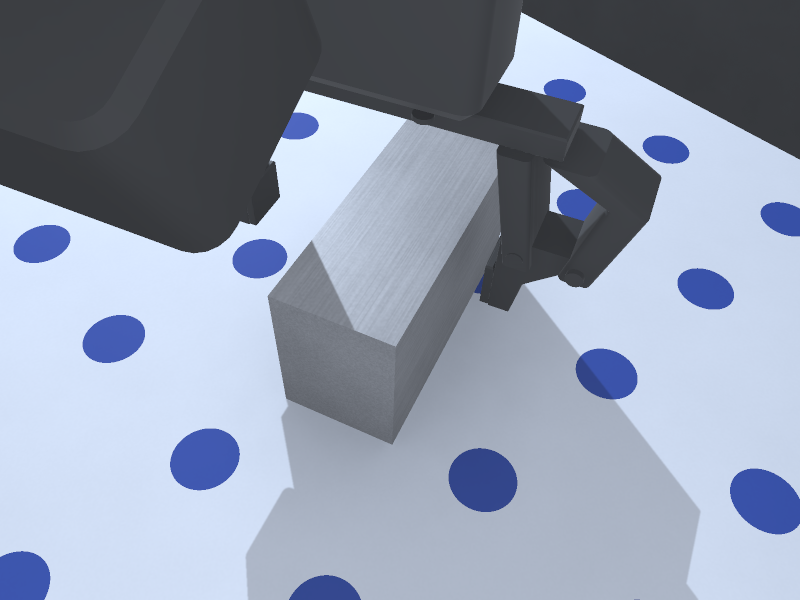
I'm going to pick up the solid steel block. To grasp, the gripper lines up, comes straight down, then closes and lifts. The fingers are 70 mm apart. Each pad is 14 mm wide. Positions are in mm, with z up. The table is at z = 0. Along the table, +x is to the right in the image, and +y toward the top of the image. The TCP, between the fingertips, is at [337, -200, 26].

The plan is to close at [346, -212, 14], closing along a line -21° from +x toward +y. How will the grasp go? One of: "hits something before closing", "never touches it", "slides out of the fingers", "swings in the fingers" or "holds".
holds
